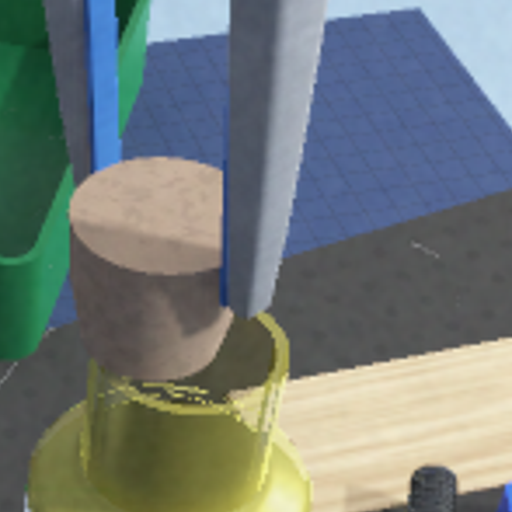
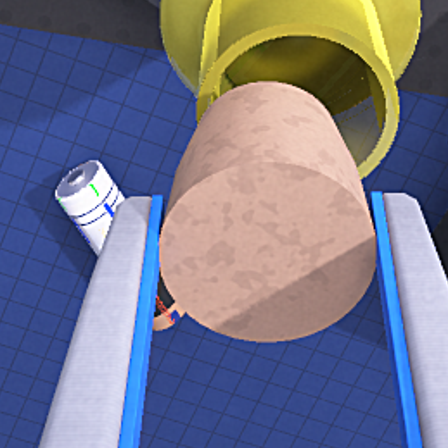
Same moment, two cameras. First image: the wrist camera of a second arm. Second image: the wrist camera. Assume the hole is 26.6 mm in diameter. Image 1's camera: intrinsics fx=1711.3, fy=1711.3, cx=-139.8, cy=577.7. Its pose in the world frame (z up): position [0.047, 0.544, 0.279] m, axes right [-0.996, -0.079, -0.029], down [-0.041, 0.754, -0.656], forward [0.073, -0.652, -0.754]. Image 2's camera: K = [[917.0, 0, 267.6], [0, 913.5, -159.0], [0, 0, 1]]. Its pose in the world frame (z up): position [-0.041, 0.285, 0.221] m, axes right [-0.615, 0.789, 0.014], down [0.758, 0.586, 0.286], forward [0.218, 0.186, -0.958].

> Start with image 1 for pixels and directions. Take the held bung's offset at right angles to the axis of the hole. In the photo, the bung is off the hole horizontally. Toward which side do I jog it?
The right side

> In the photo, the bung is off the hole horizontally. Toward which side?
The left side
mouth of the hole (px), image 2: (297,114)
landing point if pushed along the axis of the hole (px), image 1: (149,341)
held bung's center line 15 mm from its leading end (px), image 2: (267,212)
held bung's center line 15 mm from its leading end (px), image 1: (159,257)

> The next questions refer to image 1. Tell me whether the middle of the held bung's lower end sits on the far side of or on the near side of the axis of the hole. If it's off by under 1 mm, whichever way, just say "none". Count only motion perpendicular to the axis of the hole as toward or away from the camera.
none
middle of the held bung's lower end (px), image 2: (266,144)
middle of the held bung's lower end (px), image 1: (150,334)
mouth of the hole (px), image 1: (190,347)
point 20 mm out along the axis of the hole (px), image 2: (304,202)
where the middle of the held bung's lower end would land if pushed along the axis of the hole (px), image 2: (266,138)
